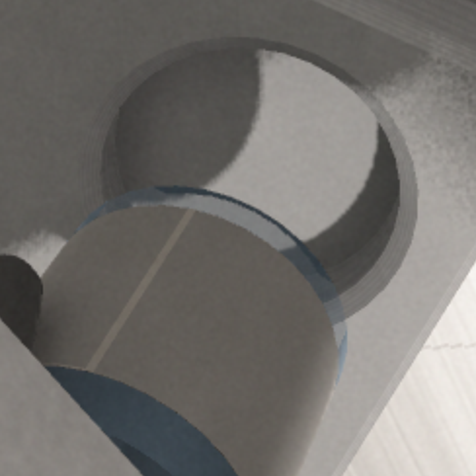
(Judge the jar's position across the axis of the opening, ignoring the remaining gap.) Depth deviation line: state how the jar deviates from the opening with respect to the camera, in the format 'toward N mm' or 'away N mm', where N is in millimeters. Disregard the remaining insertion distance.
away 3.7 mm
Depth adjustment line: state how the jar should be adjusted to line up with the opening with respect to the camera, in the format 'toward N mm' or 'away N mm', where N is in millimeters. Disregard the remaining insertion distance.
toward 3.7 mm
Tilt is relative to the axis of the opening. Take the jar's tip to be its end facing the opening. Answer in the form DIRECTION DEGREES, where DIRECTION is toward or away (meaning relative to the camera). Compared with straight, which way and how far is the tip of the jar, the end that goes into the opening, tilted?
toward 6
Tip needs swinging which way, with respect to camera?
Away from the camera.
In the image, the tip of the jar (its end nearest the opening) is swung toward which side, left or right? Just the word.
right
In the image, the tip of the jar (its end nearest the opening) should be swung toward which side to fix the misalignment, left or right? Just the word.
left
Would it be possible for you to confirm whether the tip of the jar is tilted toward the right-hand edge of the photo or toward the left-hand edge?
It is tilted toward the right-hand edge.
